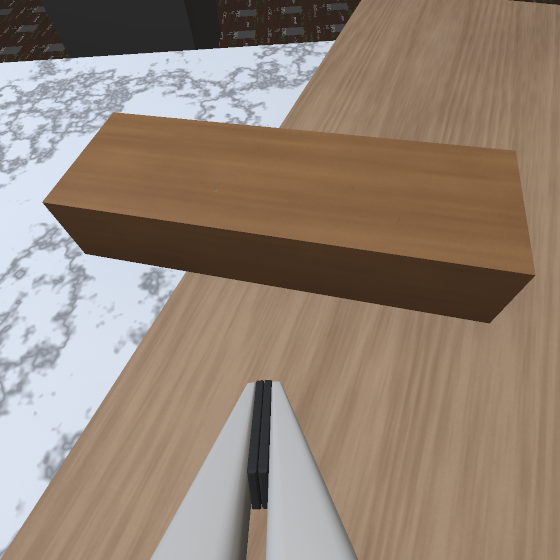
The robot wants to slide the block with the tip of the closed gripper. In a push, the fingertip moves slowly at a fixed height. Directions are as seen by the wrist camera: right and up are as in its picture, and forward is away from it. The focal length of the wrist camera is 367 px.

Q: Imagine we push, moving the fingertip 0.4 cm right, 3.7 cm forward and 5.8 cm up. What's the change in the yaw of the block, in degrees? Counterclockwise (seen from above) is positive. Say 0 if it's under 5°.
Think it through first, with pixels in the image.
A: The push goes from [265, 395] to [279, 228].
In the image, it goes mostly up.
The center of mass is at [281, 206]. Projected to the push's height, it's at [282, 219].
The push's line passes through the center of mass.
Pushing up, through the center of mass, slides it with almost no turn.
Answer: 0
